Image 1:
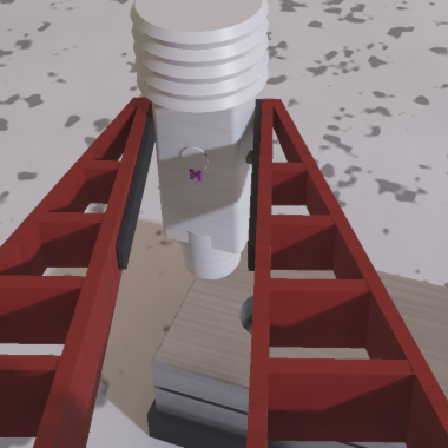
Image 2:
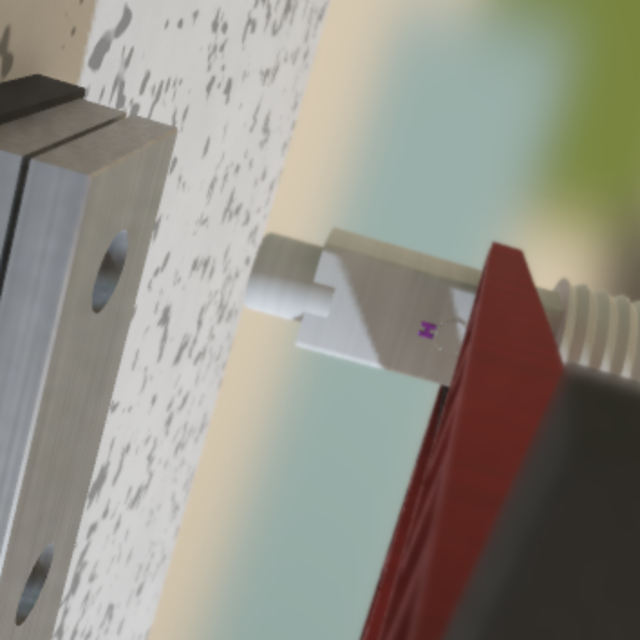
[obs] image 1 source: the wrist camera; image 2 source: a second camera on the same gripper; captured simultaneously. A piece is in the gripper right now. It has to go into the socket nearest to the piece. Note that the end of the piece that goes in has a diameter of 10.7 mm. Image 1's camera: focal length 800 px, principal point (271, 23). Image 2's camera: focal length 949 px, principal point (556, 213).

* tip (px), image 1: (211, 258)
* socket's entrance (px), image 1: (269, 314)
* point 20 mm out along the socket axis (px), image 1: (269, 242)
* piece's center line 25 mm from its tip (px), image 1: (206, 152)
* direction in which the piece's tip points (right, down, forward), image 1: [0.00, 0.87, 0.49]
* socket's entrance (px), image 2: (110, 271)
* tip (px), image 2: (256, 268)
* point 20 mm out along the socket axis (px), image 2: (251, 310)
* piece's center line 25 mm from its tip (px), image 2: (434, 318)
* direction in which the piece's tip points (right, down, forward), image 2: [-0.94, -0.29, -0.16]
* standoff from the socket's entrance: 20.0 mm
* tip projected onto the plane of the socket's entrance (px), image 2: (105, 226)
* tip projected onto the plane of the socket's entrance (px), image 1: (215, 331)
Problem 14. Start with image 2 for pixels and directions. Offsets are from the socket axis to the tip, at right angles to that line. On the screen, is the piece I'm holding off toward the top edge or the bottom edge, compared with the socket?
top
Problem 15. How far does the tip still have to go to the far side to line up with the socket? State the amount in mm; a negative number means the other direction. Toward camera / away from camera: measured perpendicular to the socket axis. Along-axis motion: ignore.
10.0
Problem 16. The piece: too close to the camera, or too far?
Too close
